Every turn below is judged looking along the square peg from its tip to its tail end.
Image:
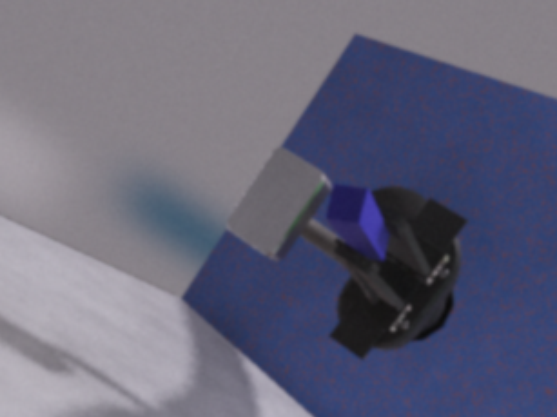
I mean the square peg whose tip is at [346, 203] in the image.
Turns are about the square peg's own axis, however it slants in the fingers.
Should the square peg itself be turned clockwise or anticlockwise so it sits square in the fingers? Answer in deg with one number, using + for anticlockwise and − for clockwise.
-23
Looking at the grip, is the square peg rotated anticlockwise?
Yes
